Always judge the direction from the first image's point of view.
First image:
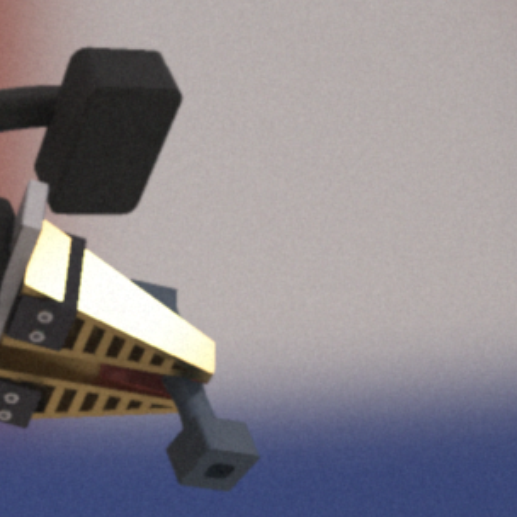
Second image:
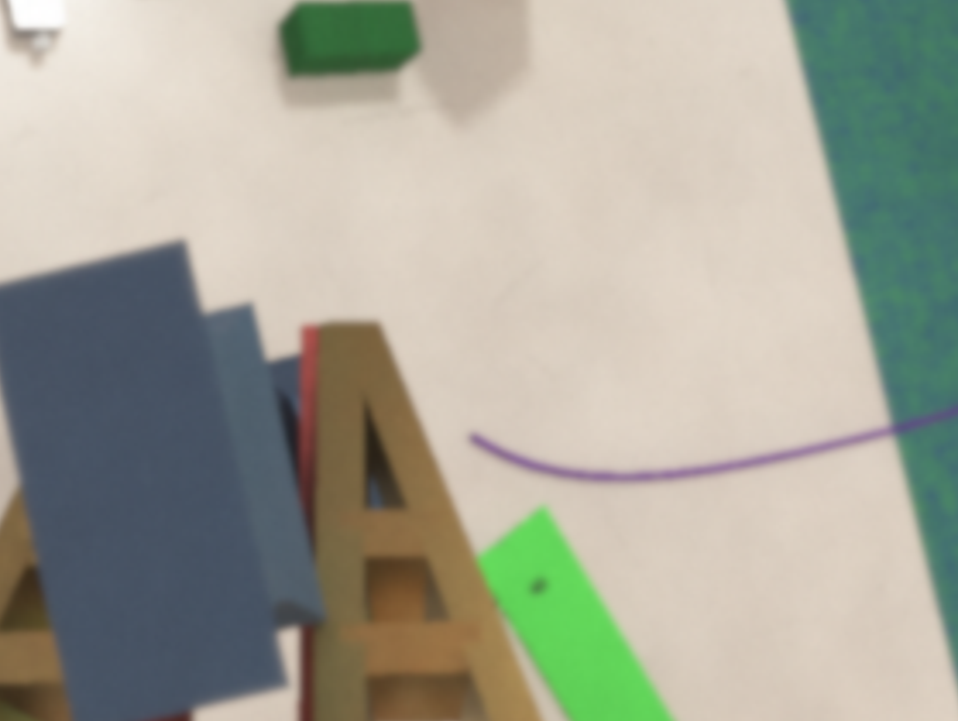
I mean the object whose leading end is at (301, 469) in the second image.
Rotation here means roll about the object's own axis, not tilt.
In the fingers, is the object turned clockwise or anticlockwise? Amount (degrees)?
Clockwise, 11.9°

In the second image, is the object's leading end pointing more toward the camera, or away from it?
Away

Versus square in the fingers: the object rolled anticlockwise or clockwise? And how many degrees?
Clockwise, 11.9°
